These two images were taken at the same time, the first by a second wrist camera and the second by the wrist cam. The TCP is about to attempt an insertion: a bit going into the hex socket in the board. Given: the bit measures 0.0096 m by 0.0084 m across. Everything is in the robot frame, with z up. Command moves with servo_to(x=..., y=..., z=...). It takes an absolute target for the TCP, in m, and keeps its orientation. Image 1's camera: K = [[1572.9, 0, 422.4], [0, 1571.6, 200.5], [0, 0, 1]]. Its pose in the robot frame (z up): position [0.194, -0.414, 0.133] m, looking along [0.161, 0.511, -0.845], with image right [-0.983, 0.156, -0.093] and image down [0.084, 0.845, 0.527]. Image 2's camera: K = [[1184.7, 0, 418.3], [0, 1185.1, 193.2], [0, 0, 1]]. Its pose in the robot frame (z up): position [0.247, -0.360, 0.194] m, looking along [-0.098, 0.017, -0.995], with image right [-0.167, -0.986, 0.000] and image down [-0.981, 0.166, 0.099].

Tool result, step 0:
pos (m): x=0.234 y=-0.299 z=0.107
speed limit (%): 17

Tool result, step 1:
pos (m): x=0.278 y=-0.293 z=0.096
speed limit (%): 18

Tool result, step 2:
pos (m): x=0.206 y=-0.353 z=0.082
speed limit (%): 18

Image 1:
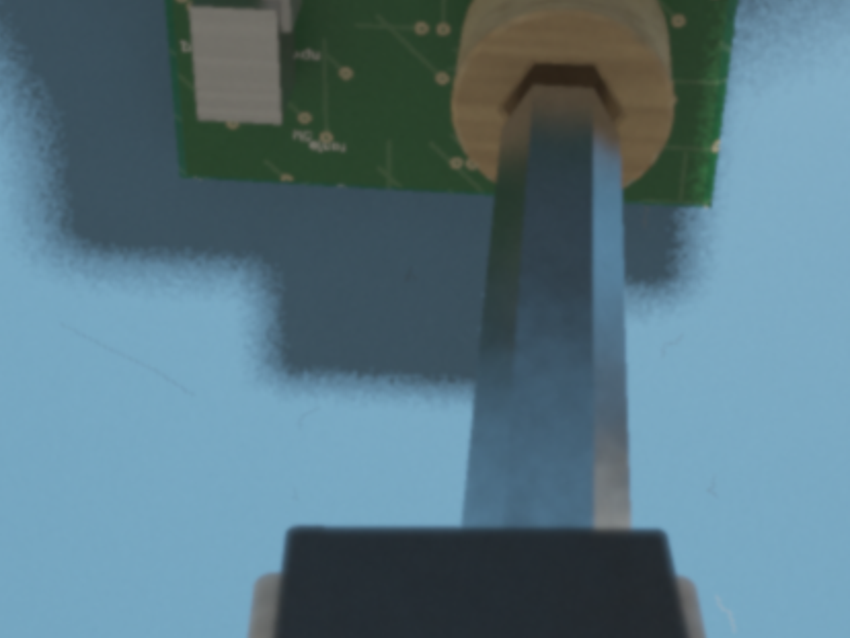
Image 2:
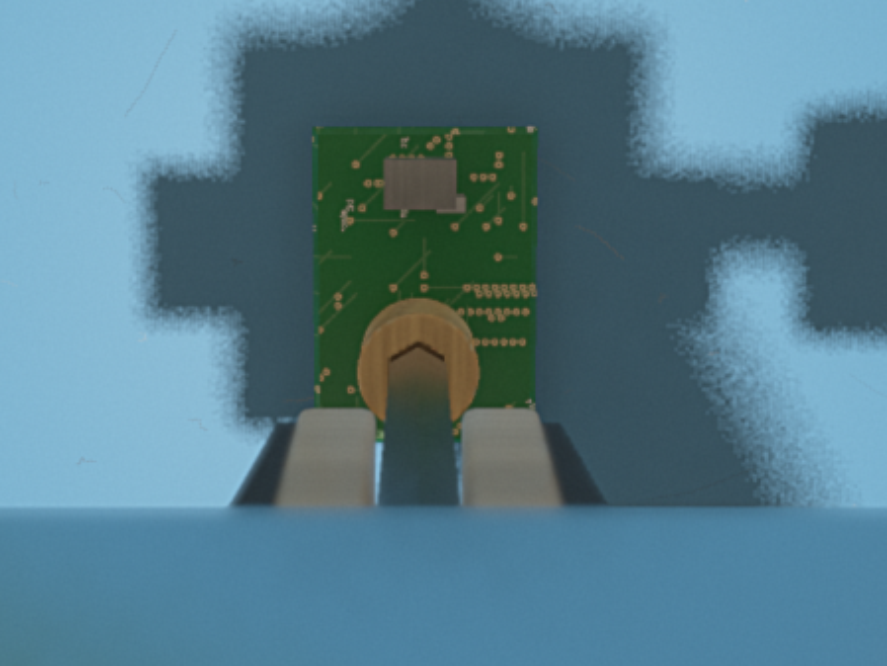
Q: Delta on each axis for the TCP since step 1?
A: x=-0.072 y=-0.060 z=-0.014
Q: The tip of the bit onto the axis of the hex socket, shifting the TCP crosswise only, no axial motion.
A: servo_to(x=0.206, y=-0.353, z=0.082)
